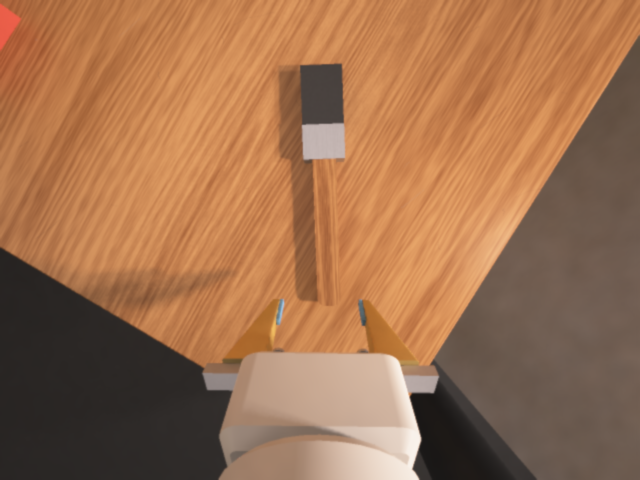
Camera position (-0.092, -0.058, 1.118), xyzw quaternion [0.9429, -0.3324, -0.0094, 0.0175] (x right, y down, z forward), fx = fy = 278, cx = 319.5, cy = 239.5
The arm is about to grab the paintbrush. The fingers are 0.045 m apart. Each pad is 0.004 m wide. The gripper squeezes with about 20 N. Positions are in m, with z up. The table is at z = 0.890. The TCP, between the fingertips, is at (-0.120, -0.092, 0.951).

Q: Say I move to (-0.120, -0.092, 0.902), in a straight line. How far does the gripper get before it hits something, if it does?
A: All the way

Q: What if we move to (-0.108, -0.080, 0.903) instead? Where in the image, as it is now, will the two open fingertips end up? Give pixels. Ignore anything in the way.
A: (294, 263) and (352, 264)

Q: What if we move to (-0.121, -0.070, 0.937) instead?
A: (263, 270) and (331, 271)
